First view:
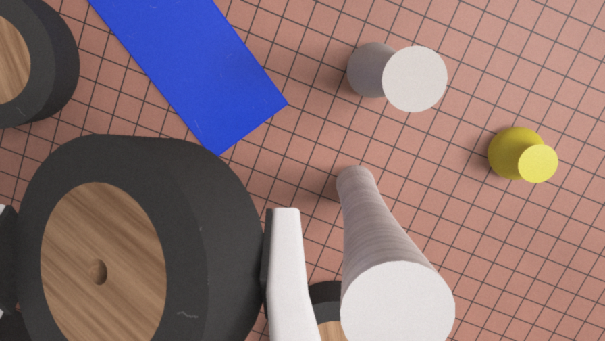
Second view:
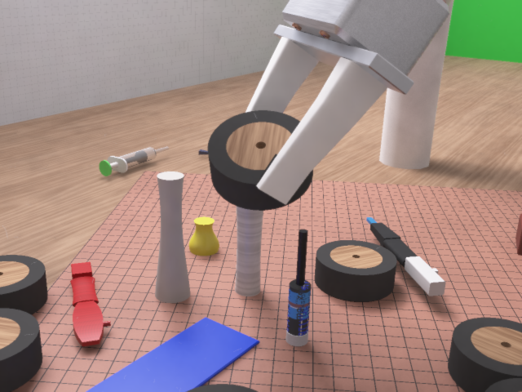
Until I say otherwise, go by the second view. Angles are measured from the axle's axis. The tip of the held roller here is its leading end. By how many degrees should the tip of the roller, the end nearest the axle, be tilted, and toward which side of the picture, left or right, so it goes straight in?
2° to the left

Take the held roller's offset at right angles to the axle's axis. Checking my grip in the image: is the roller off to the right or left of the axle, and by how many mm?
Left, 21 mm

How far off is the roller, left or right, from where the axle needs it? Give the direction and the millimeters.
21 mm left

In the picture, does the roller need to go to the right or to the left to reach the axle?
It needs to go to the right.

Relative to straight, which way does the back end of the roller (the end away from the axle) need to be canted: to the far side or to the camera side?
Far side

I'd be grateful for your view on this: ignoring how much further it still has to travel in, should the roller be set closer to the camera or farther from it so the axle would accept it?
closer
